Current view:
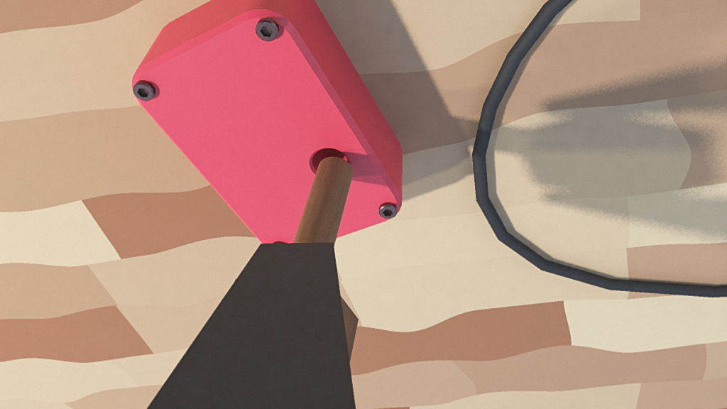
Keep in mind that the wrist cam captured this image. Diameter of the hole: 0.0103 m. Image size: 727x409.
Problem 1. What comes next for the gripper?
Swing the held cylinder's back end 6° right and 2° closer to the camera, pivoting on its tip. Move the held cylinder 2.0 mm left. Then guide it straight in.
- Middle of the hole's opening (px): (329, 164)
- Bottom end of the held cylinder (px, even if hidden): (336, 168)
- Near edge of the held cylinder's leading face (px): (337, 157)
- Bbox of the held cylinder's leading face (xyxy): [322, 157, 350, 179]
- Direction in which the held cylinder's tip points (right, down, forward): [0.16, -0.67, 0.72]
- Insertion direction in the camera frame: [0.05, -0.66, 0.75]
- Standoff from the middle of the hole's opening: 2.0 mm
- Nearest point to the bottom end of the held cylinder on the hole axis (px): (329, 168)
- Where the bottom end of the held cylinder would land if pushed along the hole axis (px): (336, 164)
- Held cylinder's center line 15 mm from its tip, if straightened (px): (331, 204)
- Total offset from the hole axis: 2.0 mm
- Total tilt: 6°
